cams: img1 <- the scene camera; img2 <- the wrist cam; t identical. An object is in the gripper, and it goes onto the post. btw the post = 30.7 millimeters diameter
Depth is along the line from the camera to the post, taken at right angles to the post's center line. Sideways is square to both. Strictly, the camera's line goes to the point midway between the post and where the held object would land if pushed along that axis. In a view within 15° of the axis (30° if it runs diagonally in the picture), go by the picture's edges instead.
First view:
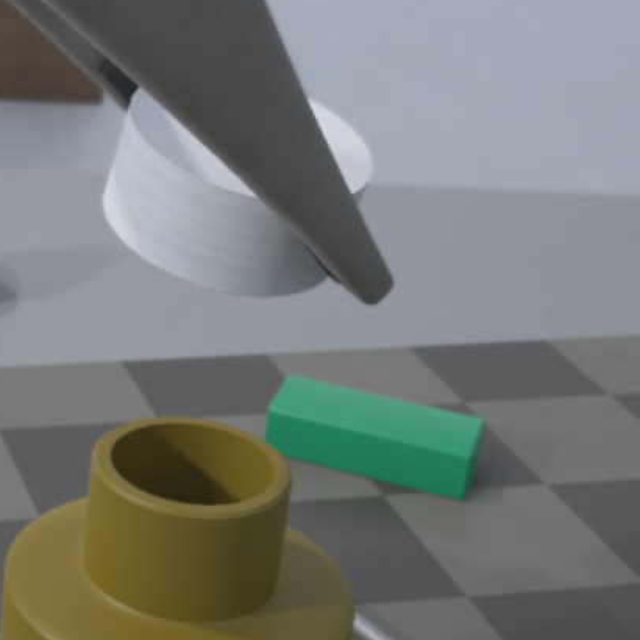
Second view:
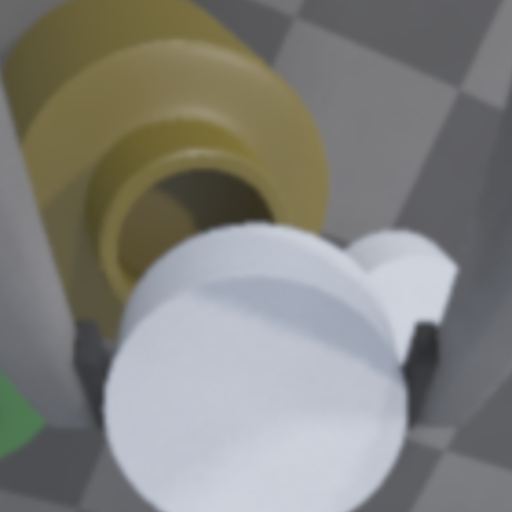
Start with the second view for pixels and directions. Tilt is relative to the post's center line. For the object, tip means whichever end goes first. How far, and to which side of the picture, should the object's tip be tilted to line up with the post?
13° to the left
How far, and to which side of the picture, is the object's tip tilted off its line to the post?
13° to the right
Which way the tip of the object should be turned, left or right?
It should be turned to the left.
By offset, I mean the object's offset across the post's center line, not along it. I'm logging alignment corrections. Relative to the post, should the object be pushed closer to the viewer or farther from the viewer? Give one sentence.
It should be pushed farther from the viewer.
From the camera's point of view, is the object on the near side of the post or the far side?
The near side.
